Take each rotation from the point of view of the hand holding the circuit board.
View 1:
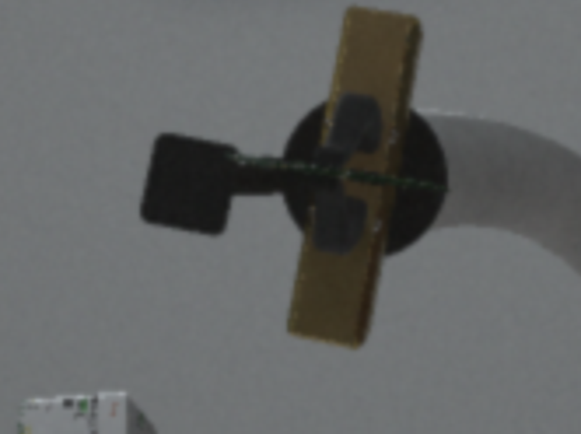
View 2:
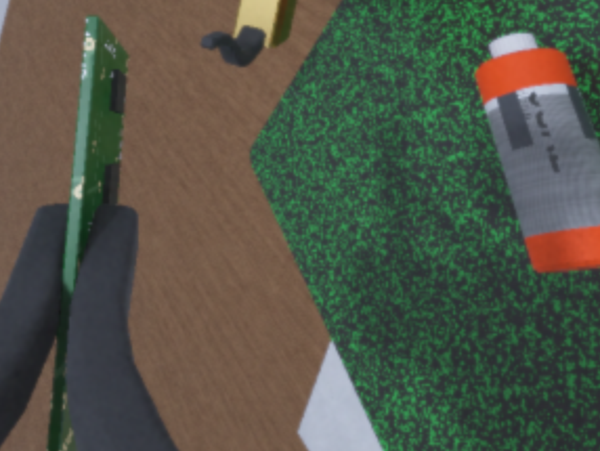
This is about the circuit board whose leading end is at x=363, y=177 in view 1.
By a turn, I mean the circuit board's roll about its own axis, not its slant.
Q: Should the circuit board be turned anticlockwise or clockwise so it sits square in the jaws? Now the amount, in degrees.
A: 2.1° anticlockwise

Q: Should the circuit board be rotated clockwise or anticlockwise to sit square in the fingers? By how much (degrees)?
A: 2.1° anticlockwise
